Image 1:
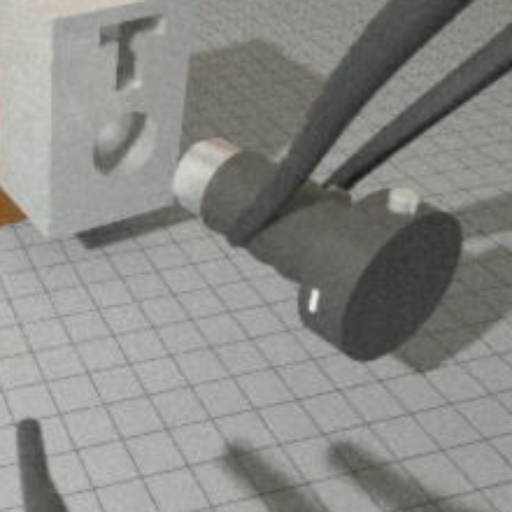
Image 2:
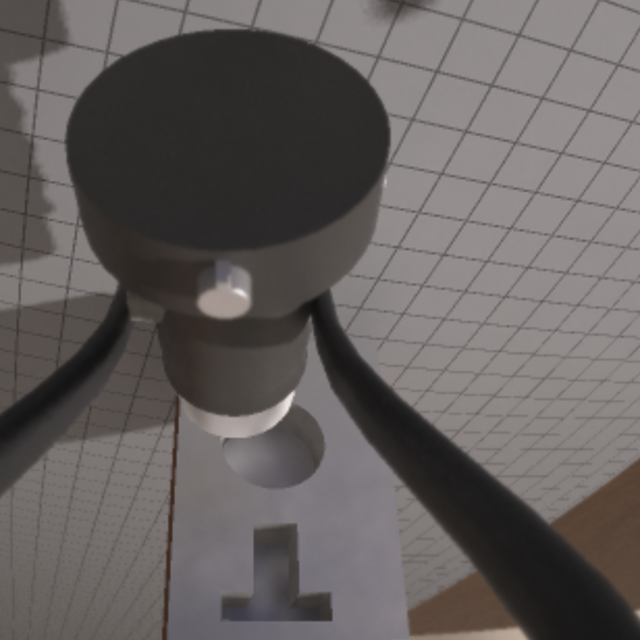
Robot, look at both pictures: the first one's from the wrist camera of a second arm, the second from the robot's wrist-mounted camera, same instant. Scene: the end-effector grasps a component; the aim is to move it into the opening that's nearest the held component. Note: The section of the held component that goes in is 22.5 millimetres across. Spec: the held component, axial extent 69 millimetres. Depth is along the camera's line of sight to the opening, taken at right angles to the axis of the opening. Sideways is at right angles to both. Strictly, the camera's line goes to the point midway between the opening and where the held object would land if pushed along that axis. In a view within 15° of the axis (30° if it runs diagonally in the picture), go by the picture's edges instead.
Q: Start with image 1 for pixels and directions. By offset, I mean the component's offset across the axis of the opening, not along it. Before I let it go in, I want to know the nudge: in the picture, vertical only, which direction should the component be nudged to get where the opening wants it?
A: Down

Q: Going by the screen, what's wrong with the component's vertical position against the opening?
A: It's high

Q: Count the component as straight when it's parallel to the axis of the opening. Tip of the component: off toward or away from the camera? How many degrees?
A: Toward, 3°

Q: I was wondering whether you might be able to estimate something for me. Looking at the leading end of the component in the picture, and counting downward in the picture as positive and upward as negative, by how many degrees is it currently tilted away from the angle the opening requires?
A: +6°

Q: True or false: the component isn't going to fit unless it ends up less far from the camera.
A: True

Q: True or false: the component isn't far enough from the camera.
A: False
